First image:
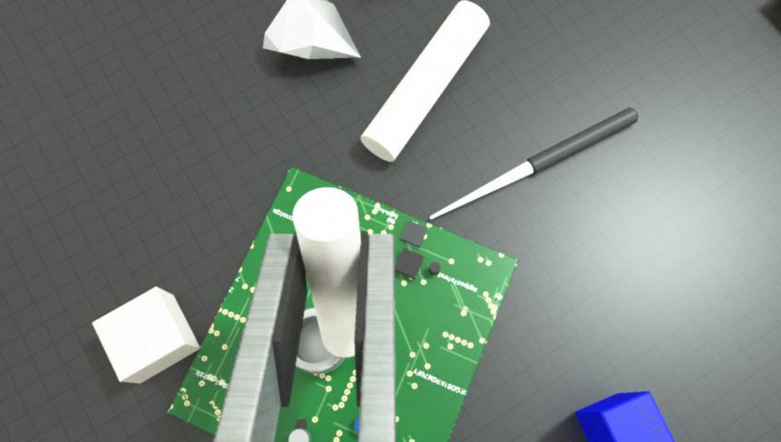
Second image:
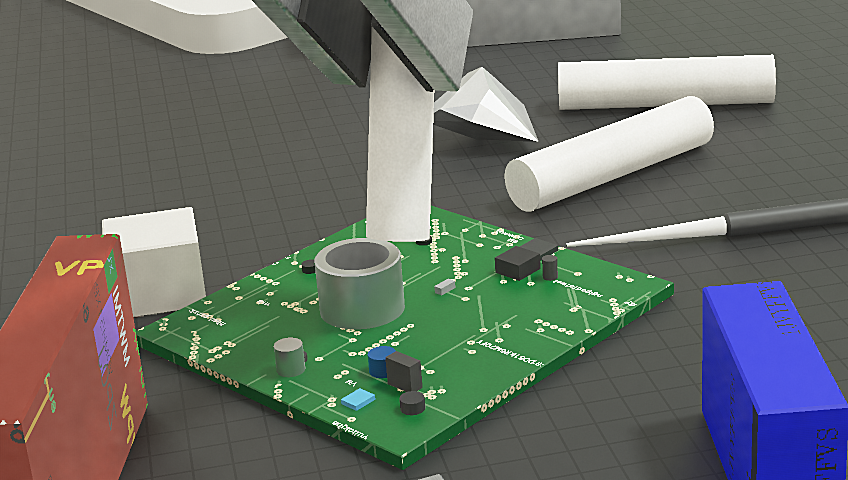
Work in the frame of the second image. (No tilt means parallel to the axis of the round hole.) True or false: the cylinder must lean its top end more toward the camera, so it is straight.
True

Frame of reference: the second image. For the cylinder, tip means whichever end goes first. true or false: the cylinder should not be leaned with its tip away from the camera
false

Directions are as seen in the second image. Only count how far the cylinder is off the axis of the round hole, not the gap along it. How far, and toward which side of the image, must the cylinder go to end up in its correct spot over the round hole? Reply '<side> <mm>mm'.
left 11mm

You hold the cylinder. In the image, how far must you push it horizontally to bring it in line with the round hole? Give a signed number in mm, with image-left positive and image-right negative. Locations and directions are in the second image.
+11 mm

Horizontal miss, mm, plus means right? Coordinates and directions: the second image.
11 mm

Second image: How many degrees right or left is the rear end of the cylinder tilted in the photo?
7° right.

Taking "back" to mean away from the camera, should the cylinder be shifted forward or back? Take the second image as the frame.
back

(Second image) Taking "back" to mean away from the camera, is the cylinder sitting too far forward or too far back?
too far forward

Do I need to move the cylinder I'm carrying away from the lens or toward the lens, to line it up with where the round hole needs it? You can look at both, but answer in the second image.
I need to move it away from the lens.
